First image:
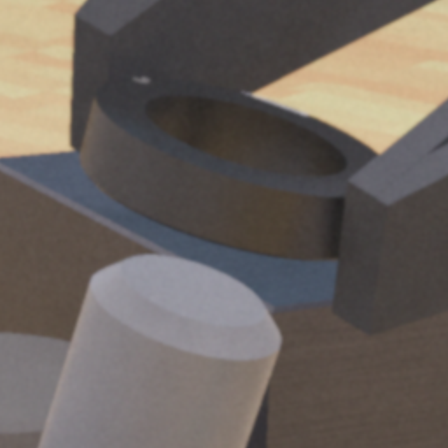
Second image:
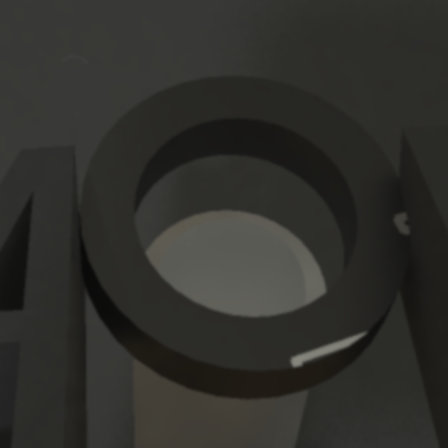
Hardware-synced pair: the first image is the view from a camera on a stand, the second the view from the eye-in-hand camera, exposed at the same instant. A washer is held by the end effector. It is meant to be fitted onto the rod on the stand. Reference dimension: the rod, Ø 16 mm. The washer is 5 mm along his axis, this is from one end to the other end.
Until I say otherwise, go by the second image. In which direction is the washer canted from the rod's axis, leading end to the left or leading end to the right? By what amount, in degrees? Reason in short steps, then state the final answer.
Leading end at (237,247)
10 mm back along its center line: (253,180)
If it were straight, that would be at (245,179)
The difference has a component of 8.7 px to the right
At about 14.27 px/mm, that's 8.7 / 14.27 = 0.6 mm
Its tail end leans asin(0.6 / 10) = 3° that way, so its leading end points to the left
Final answer: 3° left

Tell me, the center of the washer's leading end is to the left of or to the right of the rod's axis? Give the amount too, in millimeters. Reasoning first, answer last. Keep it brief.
Leading end at (237,247), rod at (231,285)
Gap along the axis ≈ 7.9 mm
Pushed straight on, it lands at (231,293)
Its miss has a component of 1.9 px to the right
Scale that way ≈ 12.43 px/mm
Offset = 1.9 / 12.43 = 0.2 mm
Final answer: 0.2 mm right

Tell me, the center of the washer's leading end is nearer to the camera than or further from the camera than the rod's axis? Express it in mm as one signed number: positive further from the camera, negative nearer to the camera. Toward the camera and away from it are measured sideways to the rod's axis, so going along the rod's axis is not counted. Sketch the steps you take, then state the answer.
The second image: leading end at (237,247), rod at (231,285)
The first image: leading end at (228,199), rod at (193,290)
Let g be the gap along the axis, d the offset away from the second image's camera, and s the offset to the right in the second image
s ≈ 0.2 mm
In the second image it looks 2.9 mm out along the axis: 0.45 g + 0.89 d = 2.9
In the first image it looks 7.6 mm out along the axis: 0.93 g - 0.27 d + 0.24 s = 7.6
Solving: g = 7.9 mm, d = -0.7 mm
Final answer: -0.7
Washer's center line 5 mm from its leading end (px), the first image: (245,140)
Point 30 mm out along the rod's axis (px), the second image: (255,72)
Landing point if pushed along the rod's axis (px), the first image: (199,288)
